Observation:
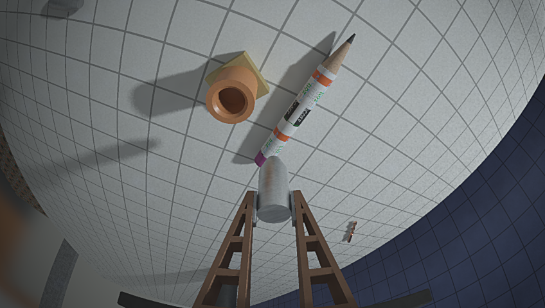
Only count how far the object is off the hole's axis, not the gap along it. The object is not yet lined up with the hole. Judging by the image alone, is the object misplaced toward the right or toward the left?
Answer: Toward the right
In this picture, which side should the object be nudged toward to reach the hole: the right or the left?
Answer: It should be nudged toward the left.
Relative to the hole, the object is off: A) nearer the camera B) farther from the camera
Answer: B
